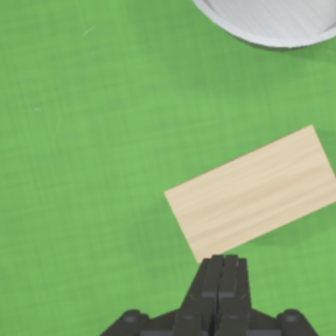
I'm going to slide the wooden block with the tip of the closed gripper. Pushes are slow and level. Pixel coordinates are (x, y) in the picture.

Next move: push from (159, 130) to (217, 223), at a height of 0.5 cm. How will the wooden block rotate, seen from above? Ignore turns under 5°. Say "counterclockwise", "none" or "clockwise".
counterclockwise

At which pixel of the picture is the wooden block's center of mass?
(254, 189)

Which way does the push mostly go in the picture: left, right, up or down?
down
